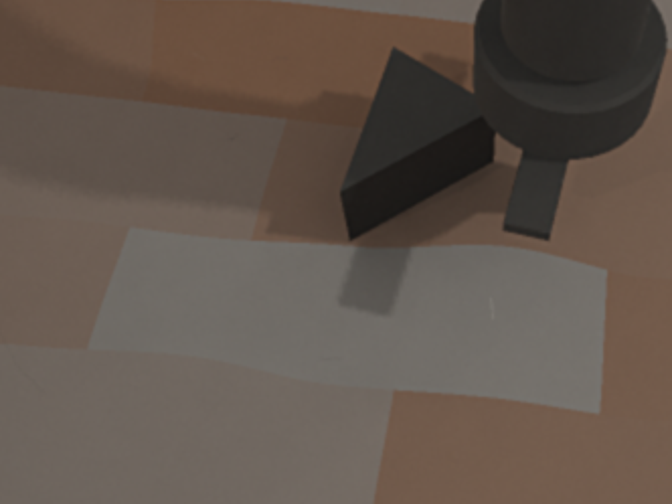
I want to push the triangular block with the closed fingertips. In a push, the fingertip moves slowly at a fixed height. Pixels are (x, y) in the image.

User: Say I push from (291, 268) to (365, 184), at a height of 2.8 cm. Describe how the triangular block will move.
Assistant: It slides along with almost no turn.
